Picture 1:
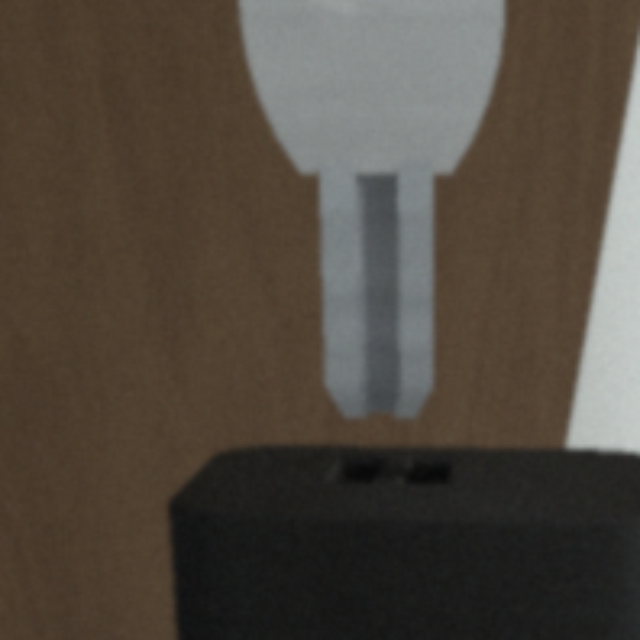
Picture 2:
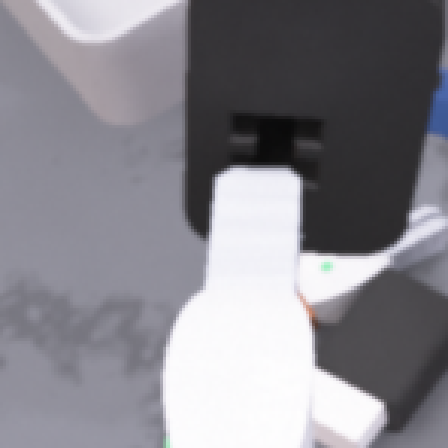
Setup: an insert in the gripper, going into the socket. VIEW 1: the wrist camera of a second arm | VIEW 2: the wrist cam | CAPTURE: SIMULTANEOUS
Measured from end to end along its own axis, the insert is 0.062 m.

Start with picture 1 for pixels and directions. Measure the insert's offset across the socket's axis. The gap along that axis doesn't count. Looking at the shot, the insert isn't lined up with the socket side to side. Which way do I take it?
Right
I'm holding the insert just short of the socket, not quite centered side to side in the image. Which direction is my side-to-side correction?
Rightward.
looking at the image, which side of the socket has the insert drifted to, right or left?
left
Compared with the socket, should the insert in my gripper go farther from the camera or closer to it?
It should go closer to the camera.
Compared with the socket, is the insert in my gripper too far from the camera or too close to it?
It's too far from the camera.
